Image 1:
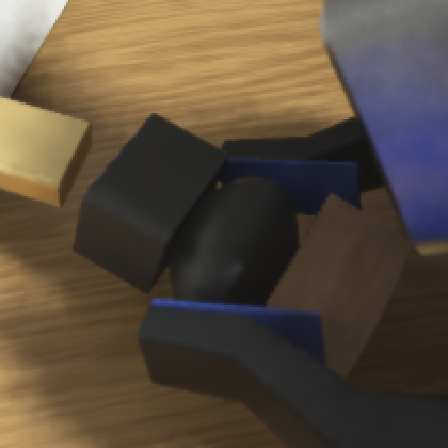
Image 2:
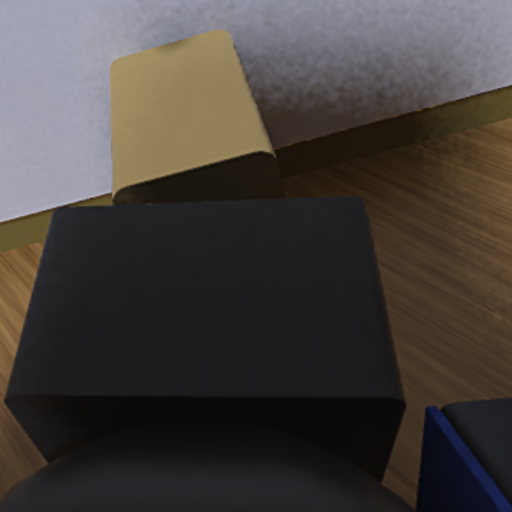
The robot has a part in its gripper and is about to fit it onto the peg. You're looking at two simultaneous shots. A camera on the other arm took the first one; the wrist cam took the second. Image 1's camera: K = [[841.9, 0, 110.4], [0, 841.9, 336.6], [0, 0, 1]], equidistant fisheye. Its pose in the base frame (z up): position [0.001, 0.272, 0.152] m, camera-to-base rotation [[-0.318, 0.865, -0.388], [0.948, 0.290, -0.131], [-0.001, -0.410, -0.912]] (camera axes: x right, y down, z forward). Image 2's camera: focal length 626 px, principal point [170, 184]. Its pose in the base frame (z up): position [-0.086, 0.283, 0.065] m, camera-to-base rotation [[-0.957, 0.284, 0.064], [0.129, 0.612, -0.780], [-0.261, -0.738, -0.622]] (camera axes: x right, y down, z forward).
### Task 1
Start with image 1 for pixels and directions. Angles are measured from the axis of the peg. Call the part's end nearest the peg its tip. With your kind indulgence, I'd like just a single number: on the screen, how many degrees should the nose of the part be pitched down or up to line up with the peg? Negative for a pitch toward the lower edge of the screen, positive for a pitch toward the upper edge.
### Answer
-12°
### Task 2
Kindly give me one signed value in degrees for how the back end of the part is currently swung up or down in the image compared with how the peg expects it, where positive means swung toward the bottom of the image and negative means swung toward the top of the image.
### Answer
+12°
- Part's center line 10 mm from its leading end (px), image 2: [209, 369]
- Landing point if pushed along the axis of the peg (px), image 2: [201, 211]
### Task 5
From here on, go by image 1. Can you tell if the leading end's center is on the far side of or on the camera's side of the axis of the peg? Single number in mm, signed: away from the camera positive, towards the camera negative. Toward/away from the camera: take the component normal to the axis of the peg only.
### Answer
+0.9
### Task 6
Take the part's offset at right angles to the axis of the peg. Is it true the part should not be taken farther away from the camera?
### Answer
Yes
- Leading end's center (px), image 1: [112, 180]
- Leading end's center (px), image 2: [211, 265]
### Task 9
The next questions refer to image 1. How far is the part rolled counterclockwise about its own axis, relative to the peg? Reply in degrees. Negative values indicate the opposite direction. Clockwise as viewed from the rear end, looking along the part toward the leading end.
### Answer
-8
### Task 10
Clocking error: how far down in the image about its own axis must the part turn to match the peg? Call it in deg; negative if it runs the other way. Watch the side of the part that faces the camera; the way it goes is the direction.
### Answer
+8
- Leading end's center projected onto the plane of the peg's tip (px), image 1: [75, 169]
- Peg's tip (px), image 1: [75, 164]
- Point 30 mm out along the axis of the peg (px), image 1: [229, 214]
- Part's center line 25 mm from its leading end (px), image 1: [230, 247]
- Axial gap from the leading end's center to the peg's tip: 7.4 mm
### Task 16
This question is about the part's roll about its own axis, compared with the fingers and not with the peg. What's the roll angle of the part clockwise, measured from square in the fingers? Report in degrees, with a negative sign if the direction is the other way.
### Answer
-7
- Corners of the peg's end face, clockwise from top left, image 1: [91, 118], [92, 146], [60, 211], [57, 185]
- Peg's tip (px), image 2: [200, 202]
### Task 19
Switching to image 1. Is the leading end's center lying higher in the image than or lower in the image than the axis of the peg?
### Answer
Lower
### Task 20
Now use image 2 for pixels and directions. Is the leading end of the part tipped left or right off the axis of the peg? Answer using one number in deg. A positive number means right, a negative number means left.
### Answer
+10
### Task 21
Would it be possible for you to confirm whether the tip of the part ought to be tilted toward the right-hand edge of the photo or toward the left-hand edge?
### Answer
It ought to be tilted toward the left-hand edge.
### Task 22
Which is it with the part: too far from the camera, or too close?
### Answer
Too far from the camera, 1.2 mm.
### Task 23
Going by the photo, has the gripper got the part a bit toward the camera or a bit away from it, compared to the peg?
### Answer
A bit away from the camera, 1.2 mm.
